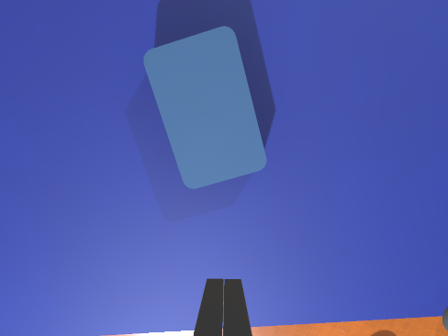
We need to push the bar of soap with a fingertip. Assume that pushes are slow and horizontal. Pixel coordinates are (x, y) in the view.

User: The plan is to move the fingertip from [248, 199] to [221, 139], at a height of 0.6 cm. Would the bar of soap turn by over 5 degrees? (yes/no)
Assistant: no
